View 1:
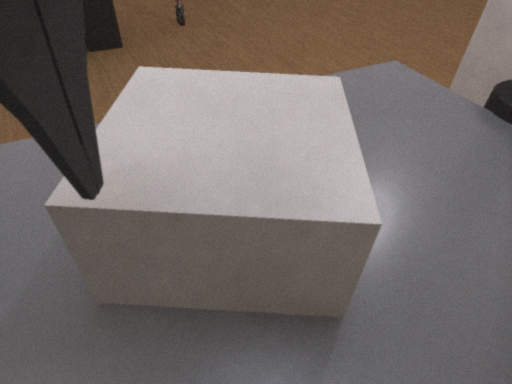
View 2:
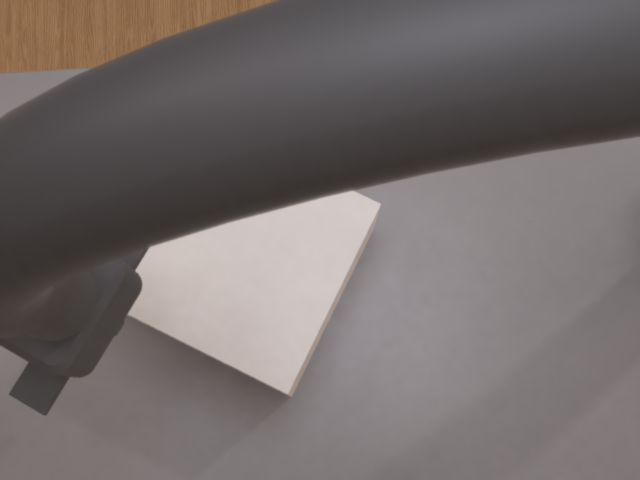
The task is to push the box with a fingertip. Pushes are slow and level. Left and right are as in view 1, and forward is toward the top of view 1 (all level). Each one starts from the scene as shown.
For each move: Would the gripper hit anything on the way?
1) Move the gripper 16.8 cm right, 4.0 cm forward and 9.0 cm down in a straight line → Yes.
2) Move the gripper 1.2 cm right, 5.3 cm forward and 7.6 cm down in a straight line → Yes.
